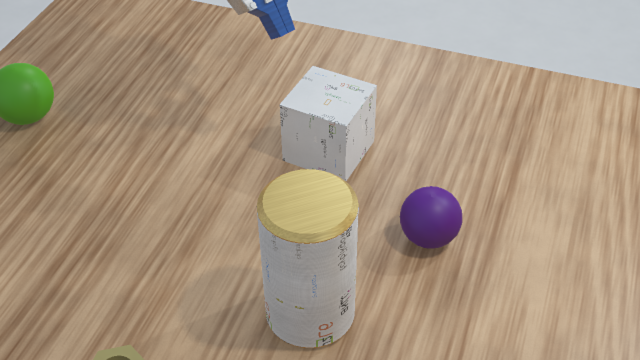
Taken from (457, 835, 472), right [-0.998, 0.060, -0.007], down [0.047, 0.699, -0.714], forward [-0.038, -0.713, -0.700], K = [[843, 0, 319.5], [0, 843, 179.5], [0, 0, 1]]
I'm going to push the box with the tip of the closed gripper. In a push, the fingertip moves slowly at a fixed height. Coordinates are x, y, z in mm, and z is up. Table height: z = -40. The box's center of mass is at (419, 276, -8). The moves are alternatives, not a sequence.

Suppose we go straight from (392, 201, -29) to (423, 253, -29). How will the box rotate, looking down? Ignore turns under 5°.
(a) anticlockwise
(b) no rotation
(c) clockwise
a

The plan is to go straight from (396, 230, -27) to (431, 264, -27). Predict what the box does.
It slides, and turns counterclockwise by about 50° (seen from above).
